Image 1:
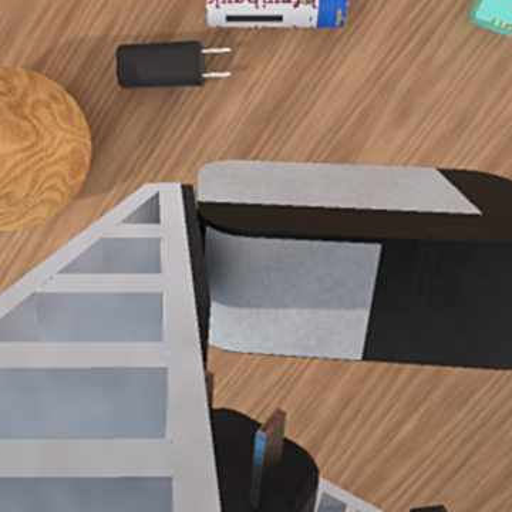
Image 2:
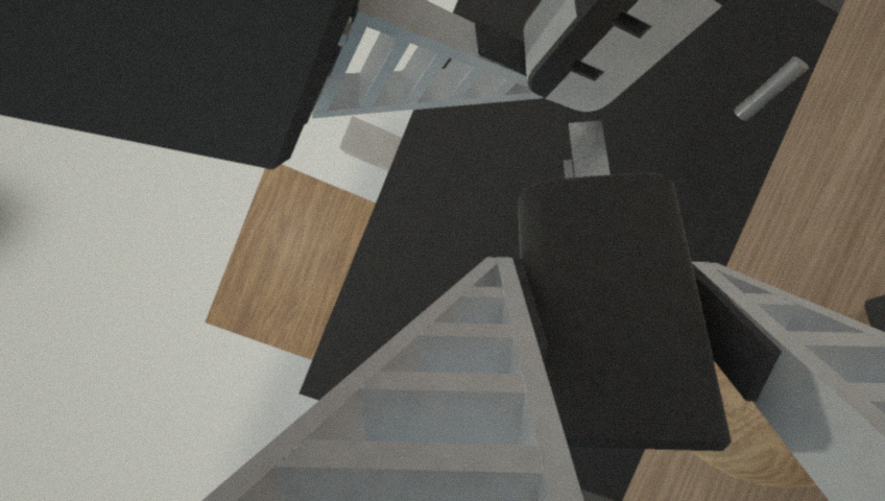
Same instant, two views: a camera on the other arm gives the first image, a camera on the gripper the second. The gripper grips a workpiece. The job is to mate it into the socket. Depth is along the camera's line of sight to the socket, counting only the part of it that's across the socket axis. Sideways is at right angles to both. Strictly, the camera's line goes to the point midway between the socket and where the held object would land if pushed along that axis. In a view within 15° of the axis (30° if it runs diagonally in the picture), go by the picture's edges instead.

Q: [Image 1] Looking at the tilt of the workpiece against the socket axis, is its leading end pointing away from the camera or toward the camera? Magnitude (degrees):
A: 0 degrees
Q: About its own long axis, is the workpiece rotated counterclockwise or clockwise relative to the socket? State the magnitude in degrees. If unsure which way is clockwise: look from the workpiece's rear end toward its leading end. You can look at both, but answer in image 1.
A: 35 degrees counterclockwise
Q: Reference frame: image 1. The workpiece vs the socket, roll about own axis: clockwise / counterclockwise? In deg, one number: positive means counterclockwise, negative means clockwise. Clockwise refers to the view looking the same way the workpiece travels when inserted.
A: 35
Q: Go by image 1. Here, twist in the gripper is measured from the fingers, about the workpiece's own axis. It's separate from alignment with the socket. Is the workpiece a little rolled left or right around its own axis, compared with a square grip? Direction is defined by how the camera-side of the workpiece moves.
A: left
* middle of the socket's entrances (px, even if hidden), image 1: [320, 313]
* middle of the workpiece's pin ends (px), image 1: [234, 399]
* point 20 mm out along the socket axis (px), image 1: [304, 424]
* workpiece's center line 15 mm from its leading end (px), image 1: [228, 473]
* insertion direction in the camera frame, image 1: [0.01, -0.93, -0.36]
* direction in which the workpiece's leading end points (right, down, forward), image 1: [0.01, -0.93, -0.36]
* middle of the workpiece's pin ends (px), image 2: [580, 142]
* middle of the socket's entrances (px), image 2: [607, 49]
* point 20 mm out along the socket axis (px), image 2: [620, 126]
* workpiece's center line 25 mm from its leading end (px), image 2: [594, 248]
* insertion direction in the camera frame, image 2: [0.02, -0.92, 0.40]
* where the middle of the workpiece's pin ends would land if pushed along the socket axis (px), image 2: [573, 84]
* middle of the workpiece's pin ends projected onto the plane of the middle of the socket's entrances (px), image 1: [241, 308]
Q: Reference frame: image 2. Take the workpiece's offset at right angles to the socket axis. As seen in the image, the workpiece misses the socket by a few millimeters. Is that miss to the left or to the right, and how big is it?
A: To the left, 7.9 mm
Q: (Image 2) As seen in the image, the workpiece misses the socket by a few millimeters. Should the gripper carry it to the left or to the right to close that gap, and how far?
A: To the right, 7.9 mm
